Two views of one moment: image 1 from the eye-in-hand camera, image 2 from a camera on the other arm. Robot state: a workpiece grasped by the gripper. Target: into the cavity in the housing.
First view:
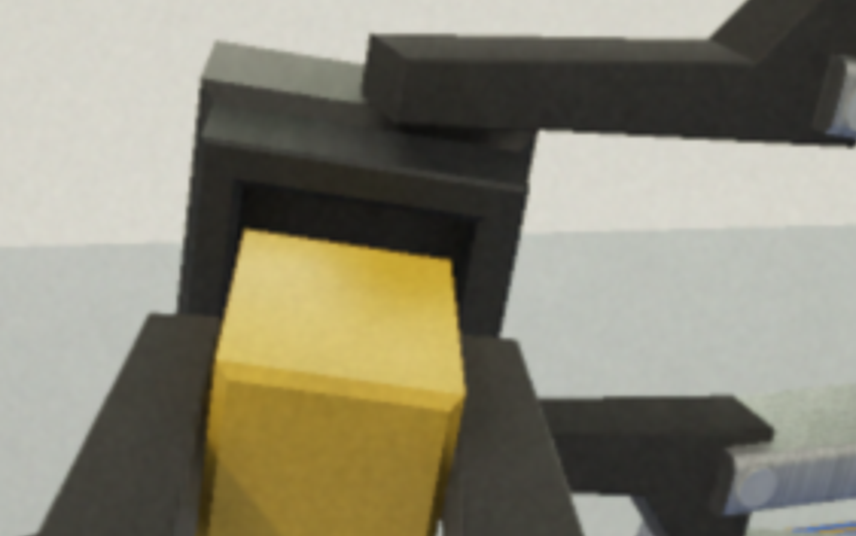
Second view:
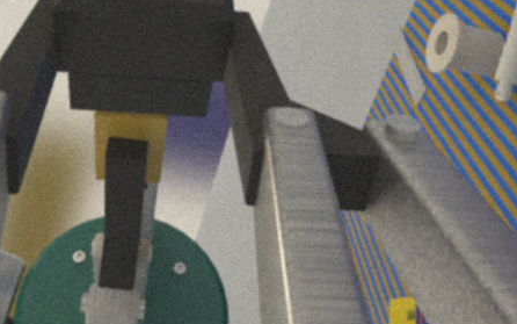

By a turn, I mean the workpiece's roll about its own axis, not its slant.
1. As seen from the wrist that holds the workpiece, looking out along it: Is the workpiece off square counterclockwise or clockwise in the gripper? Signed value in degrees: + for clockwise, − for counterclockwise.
4
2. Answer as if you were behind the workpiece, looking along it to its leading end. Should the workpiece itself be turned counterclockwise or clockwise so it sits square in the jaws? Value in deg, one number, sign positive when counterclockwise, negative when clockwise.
4
